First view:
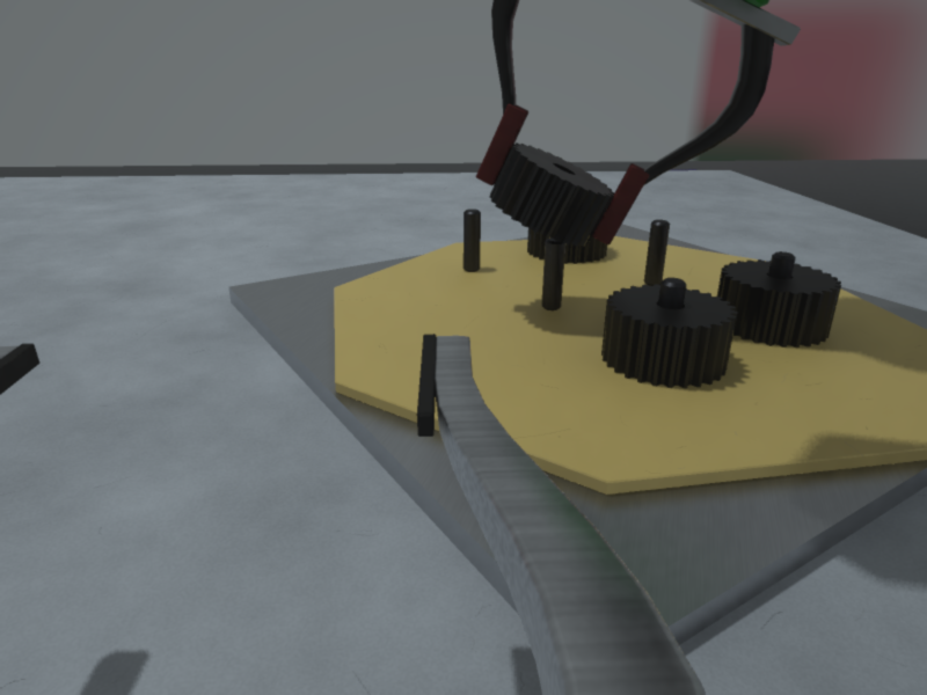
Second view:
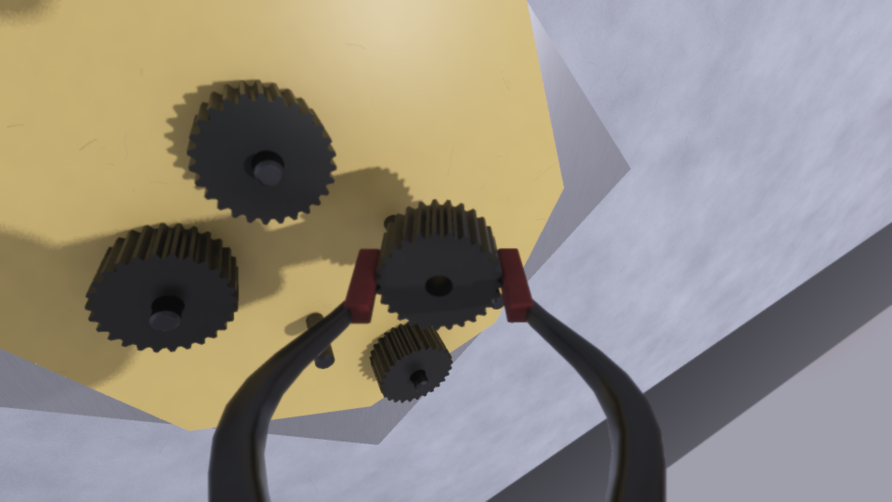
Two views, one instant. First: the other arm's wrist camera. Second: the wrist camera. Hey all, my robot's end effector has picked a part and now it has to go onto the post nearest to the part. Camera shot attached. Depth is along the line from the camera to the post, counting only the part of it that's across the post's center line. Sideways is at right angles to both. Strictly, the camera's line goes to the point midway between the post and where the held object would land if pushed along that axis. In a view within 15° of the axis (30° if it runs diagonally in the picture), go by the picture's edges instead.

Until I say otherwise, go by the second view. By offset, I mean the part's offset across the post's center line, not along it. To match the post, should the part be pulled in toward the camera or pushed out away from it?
Pushed out
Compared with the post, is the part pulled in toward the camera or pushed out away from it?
Pulled in
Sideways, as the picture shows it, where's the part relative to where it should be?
Too far right
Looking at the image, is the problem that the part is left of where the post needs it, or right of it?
It's right of it.
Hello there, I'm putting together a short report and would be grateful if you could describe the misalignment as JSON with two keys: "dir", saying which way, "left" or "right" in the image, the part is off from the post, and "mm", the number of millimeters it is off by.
{"dir": "right", "mm": 9.9}
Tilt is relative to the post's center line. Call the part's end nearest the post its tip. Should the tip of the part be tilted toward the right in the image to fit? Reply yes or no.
no
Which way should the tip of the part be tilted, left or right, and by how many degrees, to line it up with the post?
Left, 21 degrees
